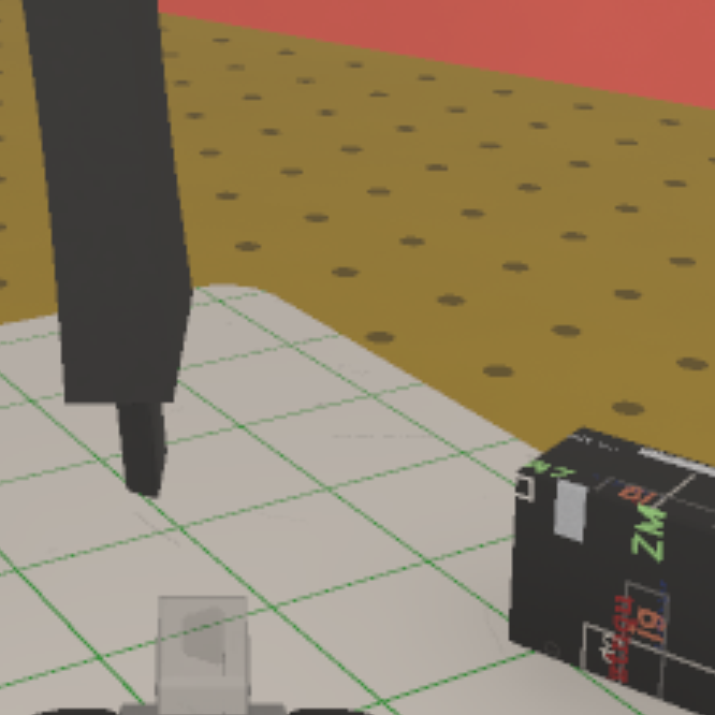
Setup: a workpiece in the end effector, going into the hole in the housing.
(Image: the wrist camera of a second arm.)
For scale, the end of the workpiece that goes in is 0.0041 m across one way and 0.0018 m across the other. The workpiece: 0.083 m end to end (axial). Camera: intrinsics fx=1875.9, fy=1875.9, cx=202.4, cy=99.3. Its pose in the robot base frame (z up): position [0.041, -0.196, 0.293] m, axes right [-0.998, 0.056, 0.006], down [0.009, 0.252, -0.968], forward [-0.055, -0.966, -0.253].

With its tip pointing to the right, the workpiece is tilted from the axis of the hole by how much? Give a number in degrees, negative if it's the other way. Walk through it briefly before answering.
Tip at x=146, y=475
20 mm back along its center line: x=107, y=123
If it were straight, that would be at x=140, y=121
The difference has a component of 33.5 px to the left
At about 21.29 px/mm, that's 33.5 / 21.29 = 1.6 mm
Its tail end leans asin(1.6 / 20) = 5° that way, so its tip points to the right
Answer: +5

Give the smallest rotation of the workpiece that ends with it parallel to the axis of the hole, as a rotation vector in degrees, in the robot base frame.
[0, -4, 1]

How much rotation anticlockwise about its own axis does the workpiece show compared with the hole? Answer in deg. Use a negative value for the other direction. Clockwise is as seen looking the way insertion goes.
-5

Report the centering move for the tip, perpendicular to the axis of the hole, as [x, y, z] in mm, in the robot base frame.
[-2.9, -0.1, 0.1]

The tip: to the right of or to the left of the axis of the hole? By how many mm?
2.9 mm left

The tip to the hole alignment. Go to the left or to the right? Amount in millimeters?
2.9 mm right

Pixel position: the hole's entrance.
x=202, y=634

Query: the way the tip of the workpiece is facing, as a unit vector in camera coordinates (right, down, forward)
[0.08, 0.91, 0.41]

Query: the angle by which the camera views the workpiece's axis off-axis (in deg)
55

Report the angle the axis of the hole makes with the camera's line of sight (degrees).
50

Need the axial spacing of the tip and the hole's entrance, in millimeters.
10.5

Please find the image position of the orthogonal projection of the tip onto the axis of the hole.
x=202, y=472

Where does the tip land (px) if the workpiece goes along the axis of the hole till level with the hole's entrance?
x=148, y=637
